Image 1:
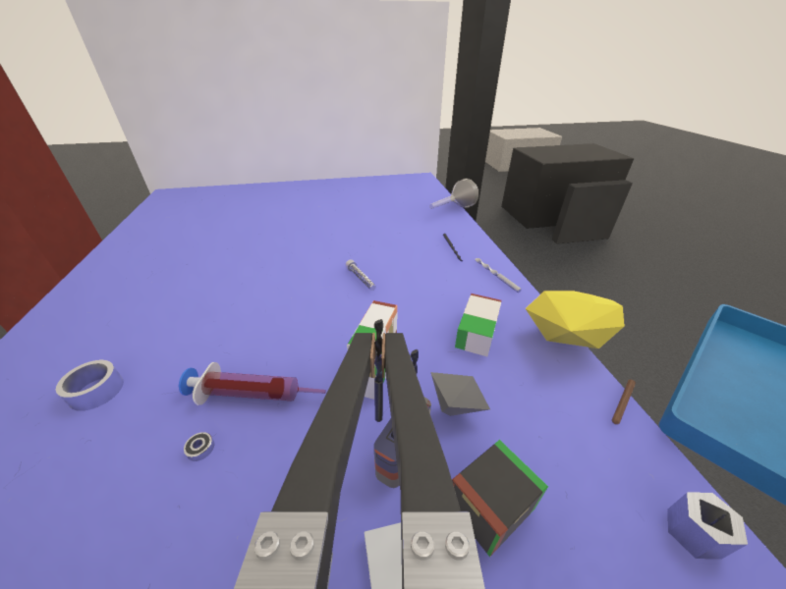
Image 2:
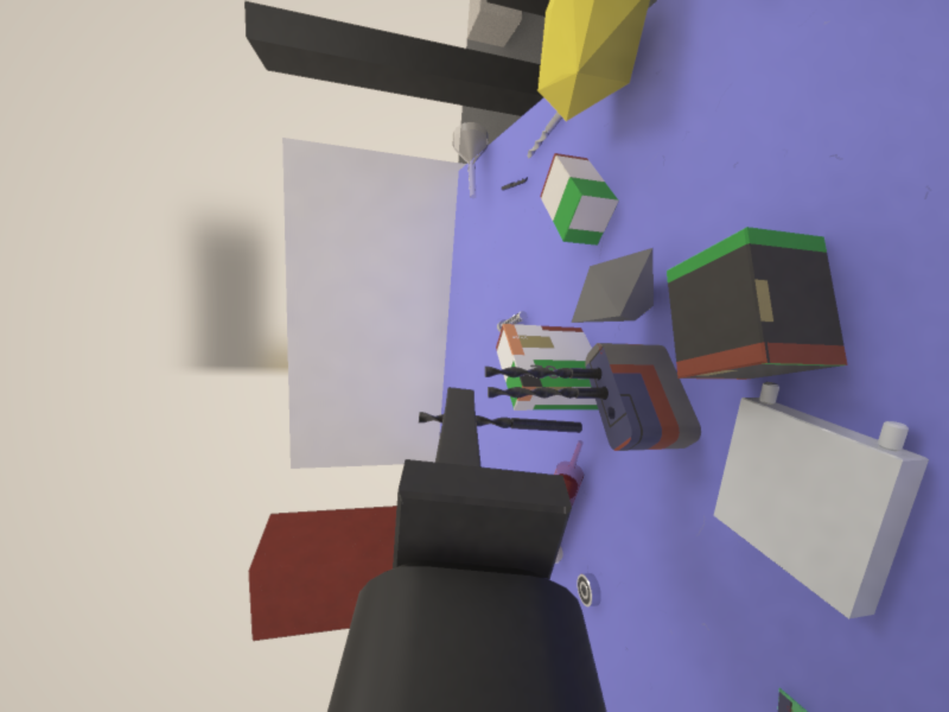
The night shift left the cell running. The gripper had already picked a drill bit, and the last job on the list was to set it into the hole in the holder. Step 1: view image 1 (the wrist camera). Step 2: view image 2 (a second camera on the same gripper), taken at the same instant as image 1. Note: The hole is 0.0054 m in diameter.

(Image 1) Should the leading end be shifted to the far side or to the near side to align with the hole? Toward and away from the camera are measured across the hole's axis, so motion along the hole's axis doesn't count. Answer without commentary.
Near side

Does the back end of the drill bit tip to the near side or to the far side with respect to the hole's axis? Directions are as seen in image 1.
Far side

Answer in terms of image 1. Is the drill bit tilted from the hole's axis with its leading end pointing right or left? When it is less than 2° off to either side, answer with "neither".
neither

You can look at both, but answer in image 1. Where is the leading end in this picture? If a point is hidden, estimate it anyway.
[378, 419]

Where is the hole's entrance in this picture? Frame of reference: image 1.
[395, 434]

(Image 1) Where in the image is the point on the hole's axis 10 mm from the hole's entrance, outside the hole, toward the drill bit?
[395, 425]

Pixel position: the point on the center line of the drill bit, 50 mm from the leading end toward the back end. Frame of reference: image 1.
[378, 354]

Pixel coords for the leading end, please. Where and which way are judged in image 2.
[580, 427]

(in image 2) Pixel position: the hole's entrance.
[611, 413]

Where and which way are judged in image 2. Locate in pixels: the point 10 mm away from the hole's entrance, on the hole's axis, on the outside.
[589, 413]

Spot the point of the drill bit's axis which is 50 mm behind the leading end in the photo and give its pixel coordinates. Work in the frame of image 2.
[468, 420]

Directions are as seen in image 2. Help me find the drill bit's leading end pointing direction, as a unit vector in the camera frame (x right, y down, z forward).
[0.98, 0.09, 0.16]

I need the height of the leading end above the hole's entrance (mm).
9.7 mm

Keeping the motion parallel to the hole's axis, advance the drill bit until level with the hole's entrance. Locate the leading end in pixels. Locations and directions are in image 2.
[600, 427]

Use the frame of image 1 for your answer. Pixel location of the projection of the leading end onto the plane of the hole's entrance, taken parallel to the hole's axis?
[379, 428]
